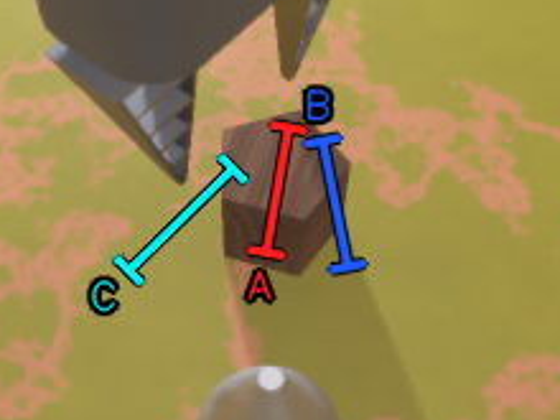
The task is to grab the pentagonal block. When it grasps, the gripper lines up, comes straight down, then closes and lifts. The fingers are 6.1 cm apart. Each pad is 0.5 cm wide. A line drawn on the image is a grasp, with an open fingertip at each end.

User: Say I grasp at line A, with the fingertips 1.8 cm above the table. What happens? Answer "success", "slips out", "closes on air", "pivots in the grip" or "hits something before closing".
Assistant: success
